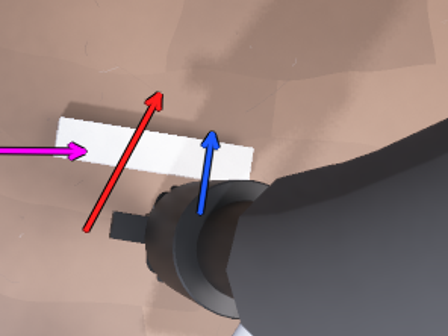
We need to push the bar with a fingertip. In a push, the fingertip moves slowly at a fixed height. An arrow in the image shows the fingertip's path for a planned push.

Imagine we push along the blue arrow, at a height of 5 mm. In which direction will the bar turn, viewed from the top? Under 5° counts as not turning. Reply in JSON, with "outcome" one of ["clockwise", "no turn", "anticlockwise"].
{"outcome": "anticlockwise"}

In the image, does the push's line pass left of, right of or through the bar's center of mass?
Right of it

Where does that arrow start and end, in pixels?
From (200, 212) to (212, 134)
